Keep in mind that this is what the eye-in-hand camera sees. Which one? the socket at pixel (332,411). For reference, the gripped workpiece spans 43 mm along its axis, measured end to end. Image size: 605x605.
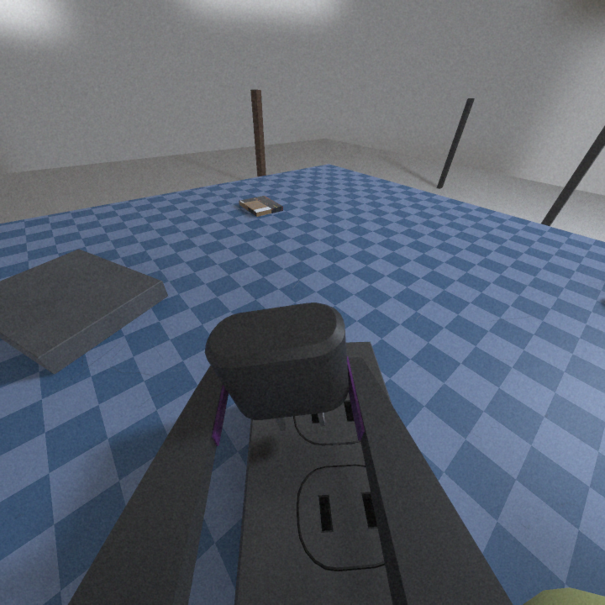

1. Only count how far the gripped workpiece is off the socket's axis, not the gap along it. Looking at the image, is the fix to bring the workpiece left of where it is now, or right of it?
The fix is to bring it right.

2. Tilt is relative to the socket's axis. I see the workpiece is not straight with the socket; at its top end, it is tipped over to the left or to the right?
It is tipped to the left.

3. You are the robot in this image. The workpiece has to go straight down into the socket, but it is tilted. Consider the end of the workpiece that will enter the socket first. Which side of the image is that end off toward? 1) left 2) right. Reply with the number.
2

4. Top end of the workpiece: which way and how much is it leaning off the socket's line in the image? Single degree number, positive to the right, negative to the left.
-10°

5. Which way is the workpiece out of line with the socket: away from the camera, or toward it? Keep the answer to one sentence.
It is out of line toward the camera.

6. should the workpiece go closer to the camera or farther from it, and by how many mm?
farther from the camera, 8.7 mm

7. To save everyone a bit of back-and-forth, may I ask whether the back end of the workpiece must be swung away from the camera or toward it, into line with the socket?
Away

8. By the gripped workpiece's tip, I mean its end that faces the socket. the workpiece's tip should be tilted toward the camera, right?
yes
